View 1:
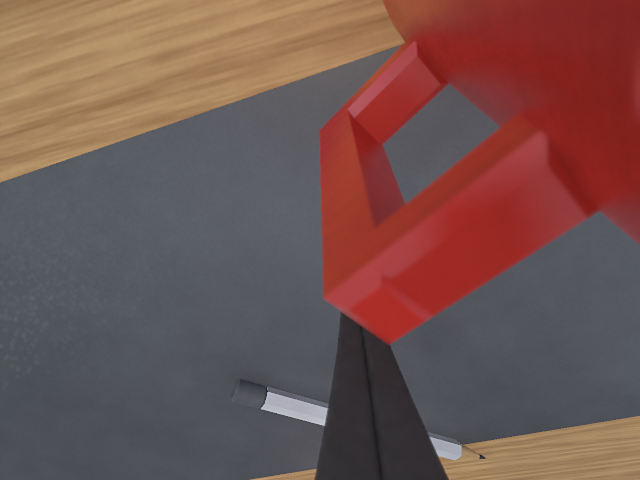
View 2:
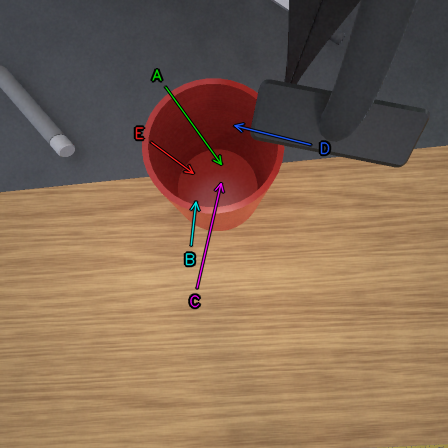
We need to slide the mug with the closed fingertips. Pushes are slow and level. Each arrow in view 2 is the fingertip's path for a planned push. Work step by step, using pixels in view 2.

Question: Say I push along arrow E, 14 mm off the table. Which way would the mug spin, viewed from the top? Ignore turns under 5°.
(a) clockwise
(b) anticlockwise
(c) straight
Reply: Center of mass: (222, 170)
Path: (151, 142) to (193, 173)
Looking along the push, its line passes 11 mm right of the center of mass.
Pushing on the right turns it counterclockwise.
Answer: b
